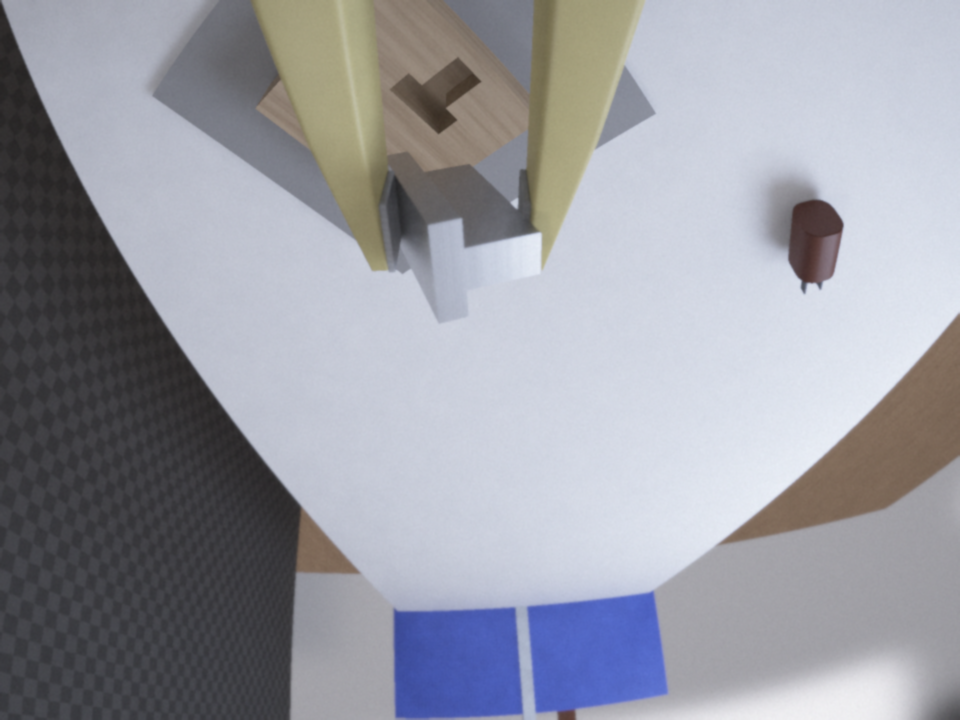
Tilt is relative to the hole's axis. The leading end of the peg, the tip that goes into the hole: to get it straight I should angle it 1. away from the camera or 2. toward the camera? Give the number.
2

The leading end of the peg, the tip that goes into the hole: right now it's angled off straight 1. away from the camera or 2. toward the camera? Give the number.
1

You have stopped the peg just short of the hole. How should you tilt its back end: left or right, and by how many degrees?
Left, 16°

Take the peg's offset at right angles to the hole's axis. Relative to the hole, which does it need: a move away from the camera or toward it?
toward

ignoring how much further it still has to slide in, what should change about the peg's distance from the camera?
make it closer

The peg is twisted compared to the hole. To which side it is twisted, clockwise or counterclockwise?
Clockwise

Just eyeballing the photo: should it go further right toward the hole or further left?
It should go further right.

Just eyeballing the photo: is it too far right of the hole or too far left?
It's too far left.
